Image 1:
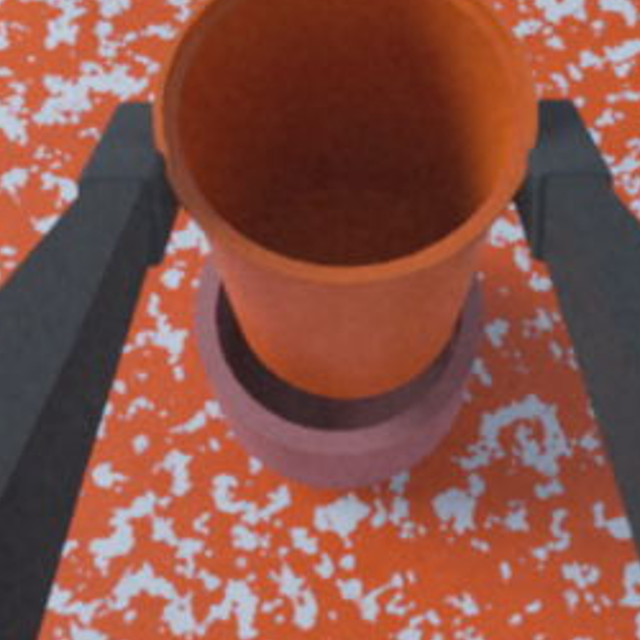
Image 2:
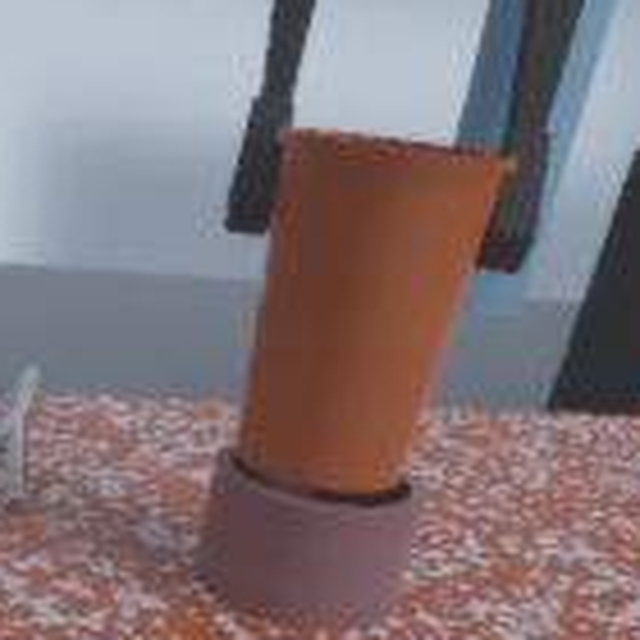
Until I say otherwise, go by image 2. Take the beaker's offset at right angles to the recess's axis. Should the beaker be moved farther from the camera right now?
Yes

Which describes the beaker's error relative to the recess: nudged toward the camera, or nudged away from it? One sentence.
It's nudged toward the camera.

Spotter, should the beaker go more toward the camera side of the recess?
No

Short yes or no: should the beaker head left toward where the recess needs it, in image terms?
No

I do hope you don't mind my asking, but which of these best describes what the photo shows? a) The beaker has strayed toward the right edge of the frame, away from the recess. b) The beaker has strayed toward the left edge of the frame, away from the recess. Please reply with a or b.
b
